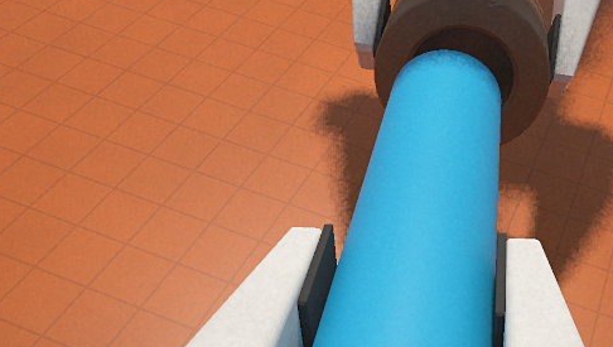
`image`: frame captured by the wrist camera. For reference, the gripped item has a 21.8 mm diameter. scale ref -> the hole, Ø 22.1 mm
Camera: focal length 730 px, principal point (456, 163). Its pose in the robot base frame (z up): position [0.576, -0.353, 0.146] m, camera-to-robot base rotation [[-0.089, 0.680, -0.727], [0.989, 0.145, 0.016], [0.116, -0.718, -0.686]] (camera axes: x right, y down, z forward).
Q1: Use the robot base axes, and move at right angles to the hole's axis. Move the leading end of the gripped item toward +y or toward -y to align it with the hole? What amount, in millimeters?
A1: +y, 2.4 mm

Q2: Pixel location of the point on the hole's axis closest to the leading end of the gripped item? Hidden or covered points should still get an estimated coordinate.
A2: (458, 101)

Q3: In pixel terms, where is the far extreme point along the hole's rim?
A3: (454, 124)

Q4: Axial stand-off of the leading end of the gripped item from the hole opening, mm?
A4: 10.2 mm

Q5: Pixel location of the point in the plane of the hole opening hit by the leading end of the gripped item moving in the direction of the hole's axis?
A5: (449, 77)

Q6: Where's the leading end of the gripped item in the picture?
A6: (446, 100)

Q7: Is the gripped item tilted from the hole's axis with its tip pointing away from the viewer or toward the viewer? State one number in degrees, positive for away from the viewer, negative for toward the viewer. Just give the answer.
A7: 0

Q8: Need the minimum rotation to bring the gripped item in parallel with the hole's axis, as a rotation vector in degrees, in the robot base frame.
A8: [0, 0, 0]

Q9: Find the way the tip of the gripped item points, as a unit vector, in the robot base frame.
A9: [-0.98, 0.00, -0.18]

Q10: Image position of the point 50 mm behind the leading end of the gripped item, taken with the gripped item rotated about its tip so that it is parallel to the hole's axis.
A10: (418, 266)

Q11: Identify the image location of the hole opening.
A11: (461, 79)

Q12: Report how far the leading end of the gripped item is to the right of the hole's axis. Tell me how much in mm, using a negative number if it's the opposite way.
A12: -2.4

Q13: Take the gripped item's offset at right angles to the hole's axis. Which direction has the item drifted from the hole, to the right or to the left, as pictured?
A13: It has drifted to the left.

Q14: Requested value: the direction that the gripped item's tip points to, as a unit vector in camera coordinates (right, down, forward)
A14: [0.07, -0.54, 0.84]
